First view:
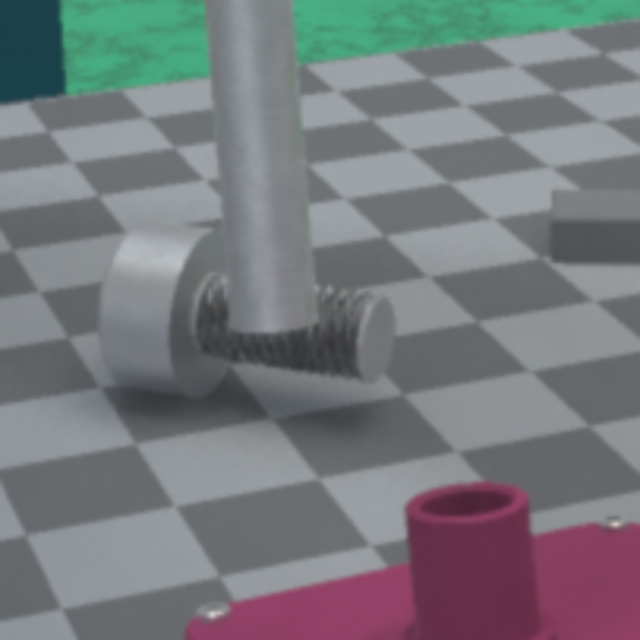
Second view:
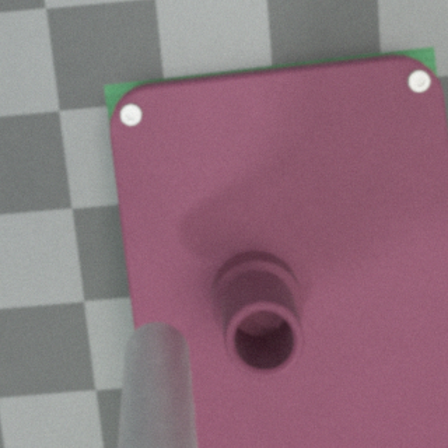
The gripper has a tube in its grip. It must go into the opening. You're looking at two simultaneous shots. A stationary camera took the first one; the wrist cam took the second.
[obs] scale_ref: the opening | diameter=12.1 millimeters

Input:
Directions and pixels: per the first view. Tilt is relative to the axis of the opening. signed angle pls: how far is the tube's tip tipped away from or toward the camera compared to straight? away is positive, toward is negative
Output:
-2°

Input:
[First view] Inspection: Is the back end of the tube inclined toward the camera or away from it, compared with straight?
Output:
The back end is inclined 2° away from the camera.

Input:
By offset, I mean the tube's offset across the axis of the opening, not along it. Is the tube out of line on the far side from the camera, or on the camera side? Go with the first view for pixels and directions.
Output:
On the far side from the camera, 3.8 mm.

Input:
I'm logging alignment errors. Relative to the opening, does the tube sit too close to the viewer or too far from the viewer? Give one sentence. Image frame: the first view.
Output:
It sits too far from the viewer.
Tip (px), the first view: (274, 324)
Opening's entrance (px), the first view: (466, 500)
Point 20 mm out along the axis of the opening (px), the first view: (450, 347)
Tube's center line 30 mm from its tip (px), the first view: (255, 93)
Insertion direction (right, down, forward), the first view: [0.10, 0.99, 0.09]
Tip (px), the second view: (156, 354)
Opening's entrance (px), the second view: (264, 341)
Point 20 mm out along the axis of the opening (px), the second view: (273, 391)
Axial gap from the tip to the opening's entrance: 24.6 mm
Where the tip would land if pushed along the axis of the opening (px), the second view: (160, 298)
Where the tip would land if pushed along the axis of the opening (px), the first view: (293, 509)

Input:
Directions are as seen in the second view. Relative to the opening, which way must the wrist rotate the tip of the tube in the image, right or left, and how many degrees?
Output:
Right, 2 degrees
